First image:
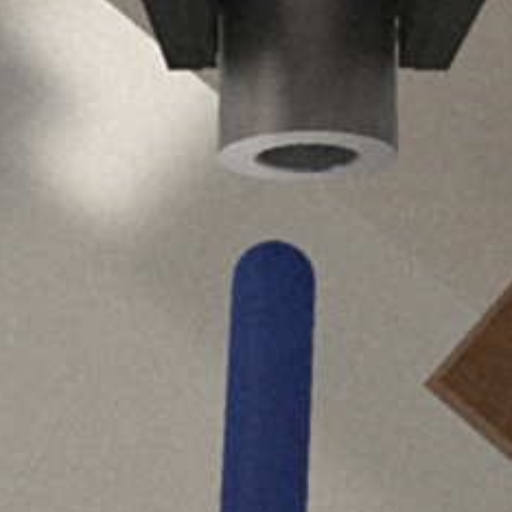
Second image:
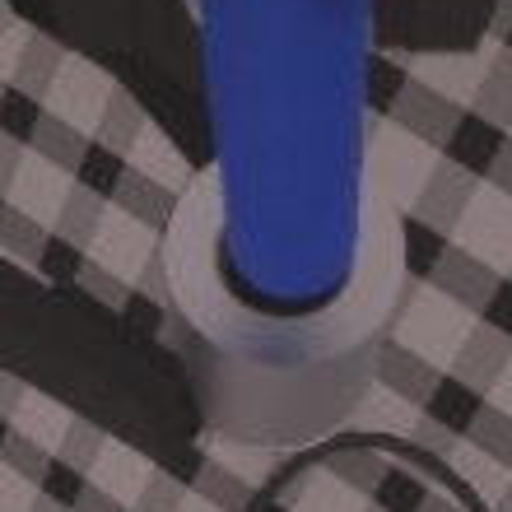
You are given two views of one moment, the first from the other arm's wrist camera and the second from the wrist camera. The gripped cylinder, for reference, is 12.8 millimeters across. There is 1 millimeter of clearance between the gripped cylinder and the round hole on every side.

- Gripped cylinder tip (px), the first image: (275, 241)
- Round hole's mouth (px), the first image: (307, 159)
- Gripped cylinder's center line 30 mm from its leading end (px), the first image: (266, 440)
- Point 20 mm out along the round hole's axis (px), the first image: (307, 293)
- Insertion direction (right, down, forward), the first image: [0.00, -1.00, 0.07]
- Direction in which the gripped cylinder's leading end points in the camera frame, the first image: [0.04, -0.99, 0.13]
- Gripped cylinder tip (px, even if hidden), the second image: (293, 259)
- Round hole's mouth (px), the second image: (284, 251)
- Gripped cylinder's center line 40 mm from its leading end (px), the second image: (285, 38)
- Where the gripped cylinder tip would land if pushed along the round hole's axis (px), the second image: (287, 305)
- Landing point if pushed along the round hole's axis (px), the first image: (275, 166)

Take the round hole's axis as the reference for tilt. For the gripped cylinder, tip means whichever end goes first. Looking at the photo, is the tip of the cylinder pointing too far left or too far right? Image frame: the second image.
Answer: It's pointing too far right.

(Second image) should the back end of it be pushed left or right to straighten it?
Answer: right

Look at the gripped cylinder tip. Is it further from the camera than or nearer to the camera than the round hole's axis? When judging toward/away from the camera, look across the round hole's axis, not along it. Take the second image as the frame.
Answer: Nearer
